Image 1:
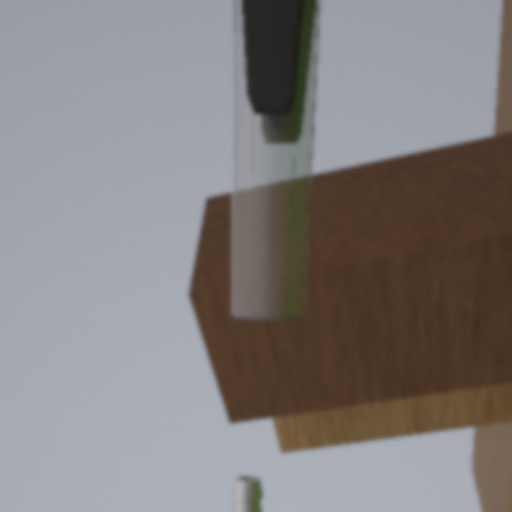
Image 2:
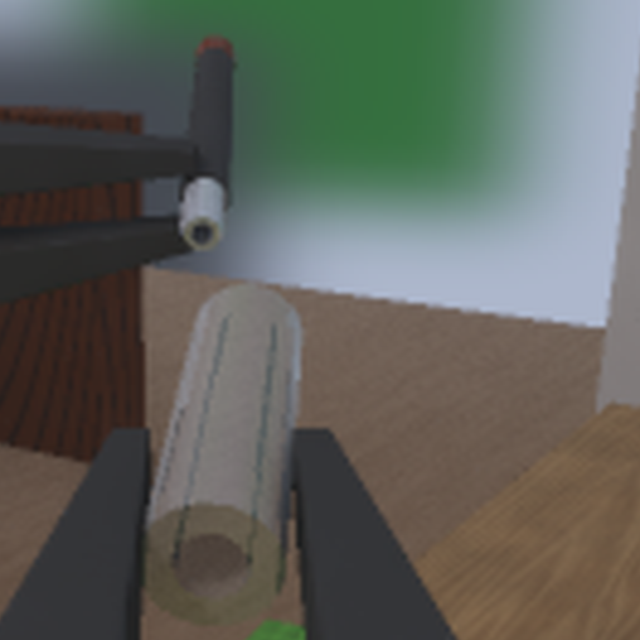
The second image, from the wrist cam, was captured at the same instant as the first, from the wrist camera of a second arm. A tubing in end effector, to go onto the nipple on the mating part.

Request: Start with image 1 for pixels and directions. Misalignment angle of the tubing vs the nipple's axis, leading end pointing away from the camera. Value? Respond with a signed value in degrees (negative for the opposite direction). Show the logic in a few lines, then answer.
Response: If it were straight, the tubing would be seen about 89° from end-on
It's seen about 85° from end-on
Its back end leans 89 - 85 = 4° closer to the camera, so its leading end points farther from the camera
Final answer: 4
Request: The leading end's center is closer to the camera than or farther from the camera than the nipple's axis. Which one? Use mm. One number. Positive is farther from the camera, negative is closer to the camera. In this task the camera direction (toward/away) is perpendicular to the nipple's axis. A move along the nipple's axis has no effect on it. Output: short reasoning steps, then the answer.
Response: Image 1: leading end at (268, 317), nipple at (247, 478)
Image 2: leading end at (248, 333), nipple at (202, 233)
Let g be the gap along the axis, d the offset away from image 1's camera, and s the offset to the right in image 1
s ≈ 2.7 mm
In image 1 it looks 24.2 mm out along the axis: 0.97 g + 0.24 d = 24.2
In image 2 it looks 5.3 mm across the axis (right is positive): 0.98 d + 0.2 s = 5.3
Solving: g = 23.7 mm, d = 4.9 mm
Final answer: 4.9
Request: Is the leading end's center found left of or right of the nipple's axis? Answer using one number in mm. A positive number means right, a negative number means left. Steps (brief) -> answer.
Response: Leading end at (268, 317), nipple at (247, 478)
Gap along the axis ≈ 23.7 mm
Pushed straight on, it lands at (264, 471)
Its miss has a component of 16.4 px right
Scale that way ≈ 6.14 px/mm
Offset = 16.4 / 6.14 = 2.7 mm
Final answer: 2.7
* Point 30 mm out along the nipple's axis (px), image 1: (251, 268)
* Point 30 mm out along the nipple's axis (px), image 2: (194, 340)
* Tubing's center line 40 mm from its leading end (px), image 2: (212, 555)
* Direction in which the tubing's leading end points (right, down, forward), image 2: [0.06, -0.53, 0.85]
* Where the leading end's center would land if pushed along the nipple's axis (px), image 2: (247, 251)
